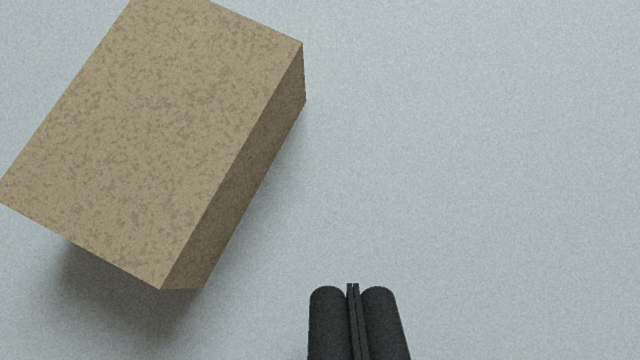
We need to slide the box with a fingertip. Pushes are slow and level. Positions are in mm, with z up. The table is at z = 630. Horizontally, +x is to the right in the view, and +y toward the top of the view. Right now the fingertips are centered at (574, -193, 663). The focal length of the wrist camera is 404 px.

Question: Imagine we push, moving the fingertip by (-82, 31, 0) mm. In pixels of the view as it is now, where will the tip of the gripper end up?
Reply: (95, 199)

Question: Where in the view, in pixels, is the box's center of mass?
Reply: (177, 139)

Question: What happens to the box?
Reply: It slides, and turns clockwise by about 45° (seen from above).
